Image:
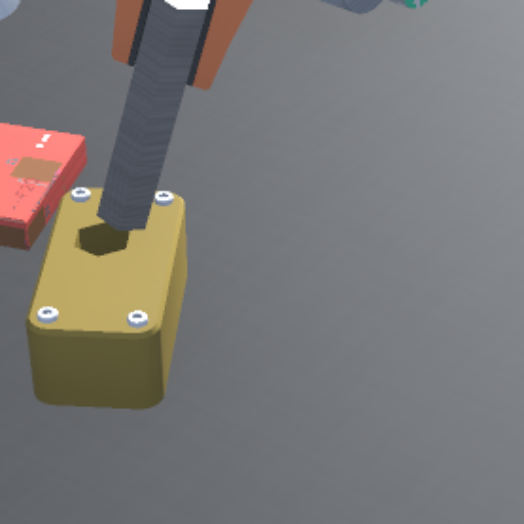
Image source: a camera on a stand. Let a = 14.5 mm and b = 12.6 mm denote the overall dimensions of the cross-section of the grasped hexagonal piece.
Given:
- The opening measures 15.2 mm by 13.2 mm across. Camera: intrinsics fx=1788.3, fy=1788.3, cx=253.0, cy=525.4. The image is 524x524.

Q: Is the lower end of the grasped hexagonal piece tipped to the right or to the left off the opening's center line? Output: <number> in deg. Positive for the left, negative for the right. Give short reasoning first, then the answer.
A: Lower end at (123, 214)
50 mm back along its center line: (169, 42)
If it were straight, that would be at (110, 33)
The difference has a component of 57.6 px to the right
At about 4.31 px/mm, that's 57.6 / 4.31 = 13.4 mm
Its top leans asin(13.4 / 50) = 16° that way, so its lower end points to the left
Answer: 16

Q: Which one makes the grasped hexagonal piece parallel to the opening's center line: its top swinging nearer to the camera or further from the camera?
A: Further

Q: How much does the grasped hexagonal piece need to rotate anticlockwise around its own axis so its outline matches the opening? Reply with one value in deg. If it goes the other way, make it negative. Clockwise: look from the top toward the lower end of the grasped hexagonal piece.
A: 1
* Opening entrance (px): (102, 238)
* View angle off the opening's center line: 55°
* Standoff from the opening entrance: 5.4 mm
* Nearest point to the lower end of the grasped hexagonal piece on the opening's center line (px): (100, 221)
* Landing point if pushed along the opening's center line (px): (124, 232)
